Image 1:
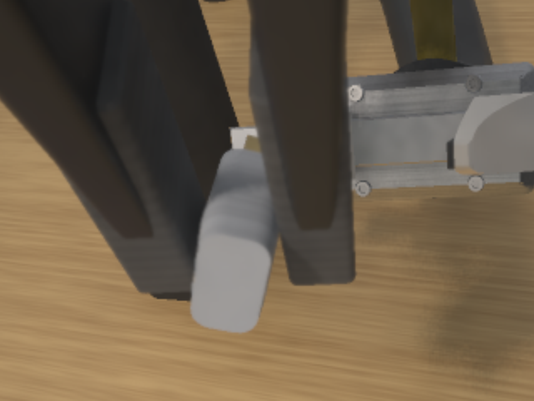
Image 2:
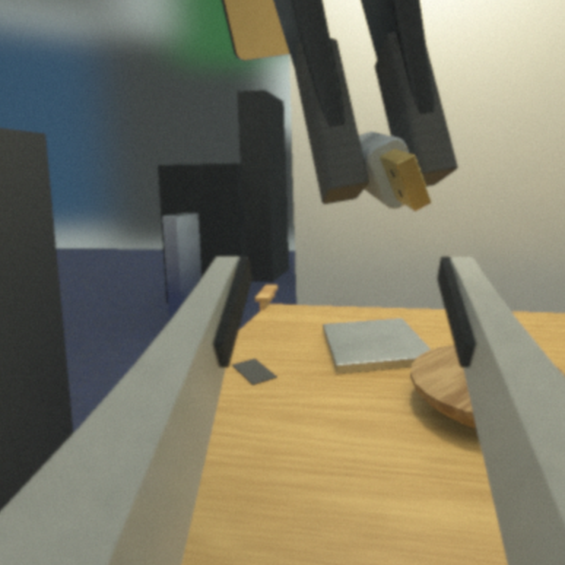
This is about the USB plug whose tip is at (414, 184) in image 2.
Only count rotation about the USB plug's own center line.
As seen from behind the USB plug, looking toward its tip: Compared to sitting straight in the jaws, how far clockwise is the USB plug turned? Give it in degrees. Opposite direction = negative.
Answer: 17
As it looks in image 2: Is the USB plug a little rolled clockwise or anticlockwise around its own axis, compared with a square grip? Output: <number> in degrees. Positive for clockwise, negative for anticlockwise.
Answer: -17
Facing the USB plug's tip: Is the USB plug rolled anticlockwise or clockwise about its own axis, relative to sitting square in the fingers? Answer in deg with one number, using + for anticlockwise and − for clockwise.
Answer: 17
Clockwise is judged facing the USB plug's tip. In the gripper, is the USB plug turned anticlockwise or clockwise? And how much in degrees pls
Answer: 17° anticlockwise
